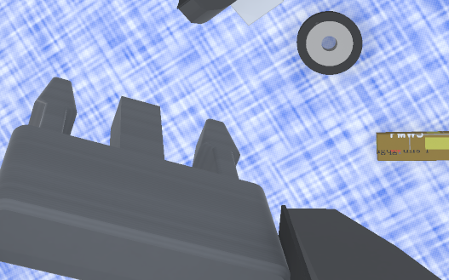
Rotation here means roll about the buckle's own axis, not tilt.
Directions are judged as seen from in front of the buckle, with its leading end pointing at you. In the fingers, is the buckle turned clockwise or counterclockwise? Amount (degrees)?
counterclockwise, 17 degrees
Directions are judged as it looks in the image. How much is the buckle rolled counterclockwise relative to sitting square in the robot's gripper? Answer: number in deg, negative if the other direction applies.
-17
